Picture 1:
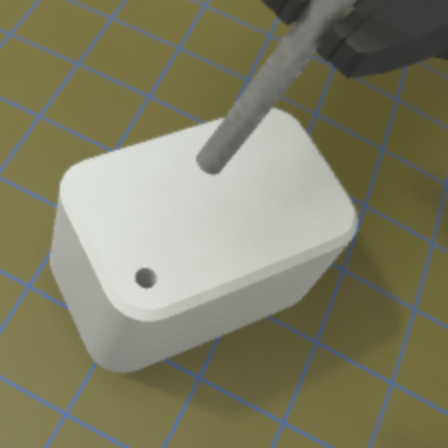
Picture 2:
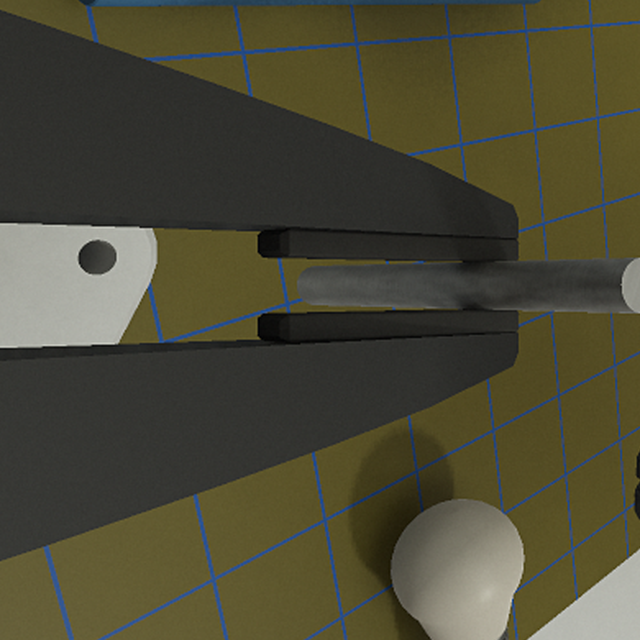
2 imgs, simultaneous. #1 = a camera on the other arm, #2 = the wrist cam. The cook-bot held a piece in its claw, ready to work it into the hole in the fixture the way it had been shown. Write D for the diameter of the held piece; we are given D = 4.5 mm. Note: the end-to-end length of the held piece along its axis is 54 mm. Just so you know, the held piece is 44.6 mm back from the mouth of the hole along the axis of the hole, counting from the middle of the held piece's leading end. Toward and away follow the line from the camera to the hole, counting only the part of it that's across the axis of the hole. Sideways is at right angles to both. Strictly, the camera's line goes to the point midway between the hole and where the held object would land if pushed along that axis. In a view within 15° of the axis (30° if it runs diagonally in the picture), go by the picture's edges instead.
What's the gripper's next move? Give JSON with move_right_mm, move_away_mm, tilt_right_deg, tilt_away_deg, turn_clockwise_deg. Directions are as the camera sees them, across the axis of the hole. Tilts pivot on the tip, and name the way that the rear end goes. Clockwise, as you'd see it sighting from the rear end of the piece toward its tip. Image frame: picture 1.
{"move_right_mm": -2.4, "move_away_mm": 0.7, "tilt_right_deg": -11, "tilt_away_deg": -8, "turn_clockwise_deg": 0}

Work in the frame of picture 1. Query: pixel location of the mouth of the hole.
(145, 278)

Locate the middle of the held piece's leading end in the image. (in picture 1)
(209, 162)

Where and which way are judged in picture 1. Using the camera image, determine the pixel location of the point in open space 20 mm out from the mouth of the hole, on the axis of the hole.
(165, 230)

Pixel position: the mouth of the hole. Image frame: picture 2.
(97, 257)

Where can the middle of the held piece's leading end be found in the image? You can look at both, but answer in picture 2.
(316, 285)

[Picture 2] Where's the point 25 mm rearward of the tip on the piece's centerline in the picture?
(440, 285)

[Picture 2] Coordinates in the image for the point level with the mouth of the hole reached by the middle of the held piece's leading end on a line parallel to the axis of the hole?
(98, 239)

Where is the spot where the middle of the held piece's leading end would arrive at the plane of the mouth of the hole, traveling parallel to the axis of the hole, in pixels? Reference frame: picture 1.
(155, 285)
